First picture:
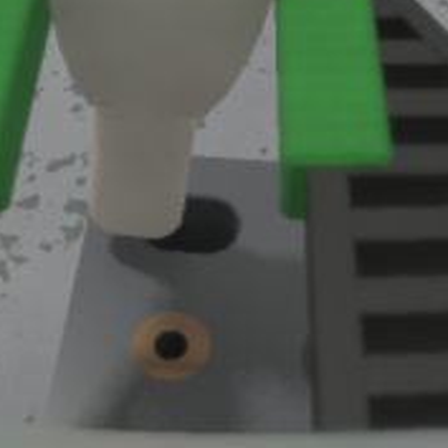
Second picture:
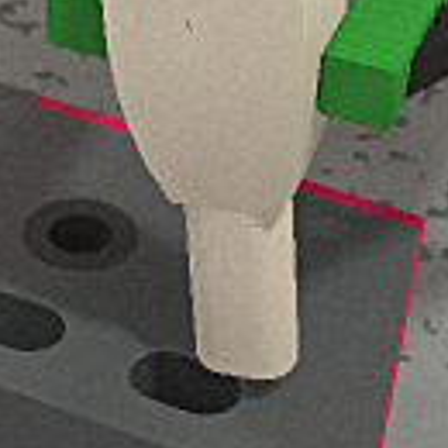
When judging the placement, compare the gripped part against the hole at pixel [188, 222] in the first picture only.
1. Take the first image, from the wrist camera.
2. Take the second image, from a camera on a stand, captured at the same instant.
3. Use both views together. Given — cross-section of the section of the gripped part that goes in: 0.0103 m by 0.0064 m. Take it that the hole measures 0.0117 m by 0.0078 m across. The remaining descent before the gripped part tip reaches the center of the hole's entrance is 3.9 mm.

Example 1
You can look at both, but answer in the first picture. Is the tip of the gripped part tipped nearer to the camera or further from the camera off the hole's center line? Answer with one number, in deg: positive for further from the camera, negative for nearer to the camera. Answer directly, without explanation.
-1

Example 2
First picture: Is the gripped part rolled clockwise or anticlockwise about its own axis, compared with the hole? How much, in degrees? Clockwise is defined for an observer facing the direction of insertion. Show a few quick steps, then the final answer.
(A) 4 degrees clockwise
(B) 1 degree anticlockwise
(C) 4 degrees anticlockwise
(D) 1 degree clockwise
Across its tip, its midline runs from (92,209) to (178,218)
Matched to the hole, that would run from (92,206) to (178,221)
So it's rolled about 4° anticlockwise
=> C

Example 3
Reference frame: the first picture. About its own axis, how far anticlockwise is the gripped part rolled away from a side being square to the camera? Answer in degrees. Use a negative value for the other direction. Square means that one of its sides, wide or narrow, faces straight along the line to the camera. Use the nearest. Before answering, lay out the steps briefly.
Across its tip, its midline runs from (92,209) to (178,218)
Square to the camera, that would run from (92,209) to (178,218)
So it's rolled about 0°
=> 0

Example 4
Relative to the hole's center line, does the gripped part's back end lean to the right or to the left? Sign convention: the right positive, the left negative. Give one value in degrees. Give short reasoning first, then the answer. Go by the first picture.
Tip at (135,214)
30 mm back along its center line: (157,11)
If it were straight, that would be at (107,16)
The difference has a component of 49.7 px to the right
At about 11.24 px/mm, that's 49.7 / 11.24 = 4.4 mm
Its back end leans asin(4.4 / 30) = 8° that way, so its tip points to the left
=> 8

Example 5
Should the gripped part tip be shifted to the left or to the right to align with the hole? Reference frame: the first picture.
right

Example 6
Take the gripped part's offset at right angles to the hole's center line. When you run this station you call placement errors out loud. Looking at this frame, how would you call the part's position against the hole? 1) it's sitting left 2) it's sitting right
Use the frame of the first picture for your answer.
1
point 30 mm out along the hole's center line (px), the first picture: (174,35)
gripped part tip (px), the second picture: (247,356)
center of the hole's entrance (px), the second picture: (185,380)
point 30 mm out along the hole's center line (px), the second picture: (211,132)
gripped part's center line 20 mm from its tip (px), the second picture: (237,191)
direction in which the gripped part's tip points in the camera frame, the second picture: [0.14, 0.68, 0.72]
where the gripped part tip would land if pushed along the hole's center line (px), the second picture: (243,386)
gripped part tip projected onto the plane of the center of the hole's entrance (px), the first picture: (138,233)
